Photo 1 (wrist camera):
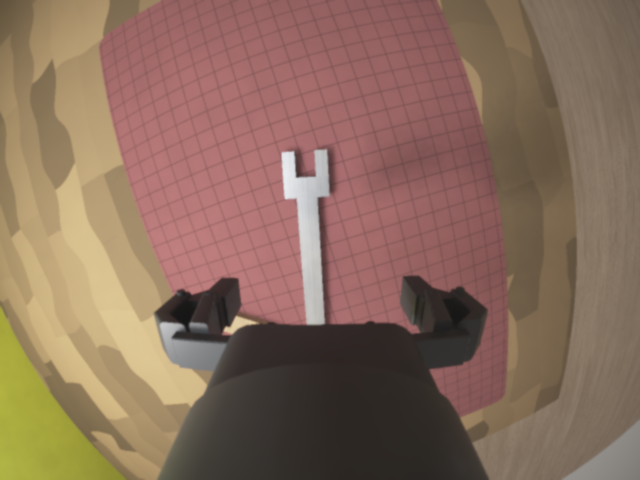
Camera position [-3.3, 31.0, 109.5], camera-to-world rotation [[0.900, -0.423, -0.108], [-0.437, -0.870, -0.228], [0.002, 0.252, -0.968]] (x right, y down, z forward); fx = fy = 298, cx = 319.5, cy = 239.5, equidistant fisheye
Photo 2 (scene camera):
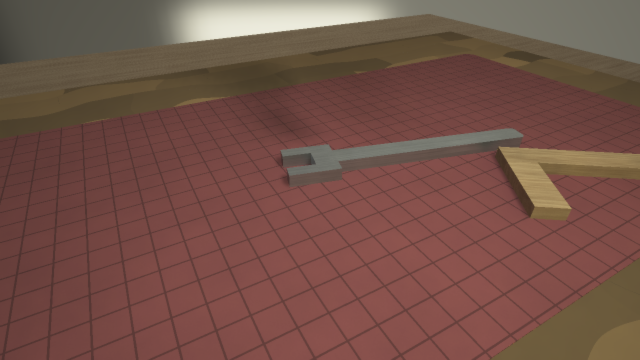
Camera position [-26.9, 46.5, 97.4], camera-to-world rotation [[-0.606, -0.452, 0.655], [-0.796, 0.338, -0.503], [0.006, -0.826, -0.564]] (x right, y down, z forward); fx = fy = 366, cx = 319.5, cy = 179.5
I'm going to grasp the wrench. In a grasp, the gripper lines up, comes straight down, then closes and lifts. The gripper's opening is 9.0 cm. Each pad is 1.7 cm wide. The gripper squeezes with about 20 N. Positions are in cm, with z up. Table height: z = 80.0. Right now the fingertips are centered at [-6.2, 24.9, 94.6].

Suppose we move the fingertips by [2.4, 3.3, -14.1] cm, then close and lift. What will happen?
It swings in the fingers, since they grip too far from its center of mass.

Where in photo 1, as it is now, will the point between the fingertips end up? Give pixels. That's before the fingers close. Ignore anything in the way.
[327, 192]

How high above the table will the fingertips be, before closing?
0.5 cm

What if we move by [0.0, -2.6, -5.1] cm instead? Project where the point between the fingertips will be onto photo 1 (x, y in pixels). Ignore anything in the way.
[335, 292]

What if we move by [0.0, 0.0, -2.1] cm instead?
[320, 277]

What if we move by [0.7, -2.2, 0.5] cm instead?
[349, 322]

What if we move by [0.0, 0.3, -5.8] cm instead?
[318, 255]
